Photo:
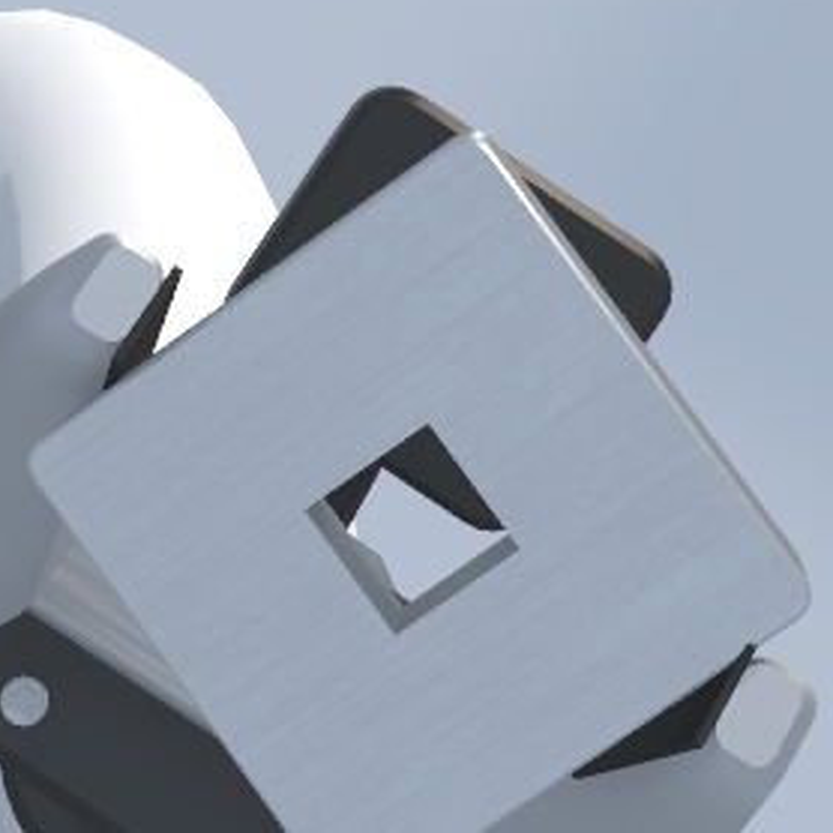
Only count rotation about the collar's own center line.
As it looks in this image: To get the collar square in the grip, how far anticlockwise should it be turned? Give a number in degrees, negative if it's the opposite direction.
21
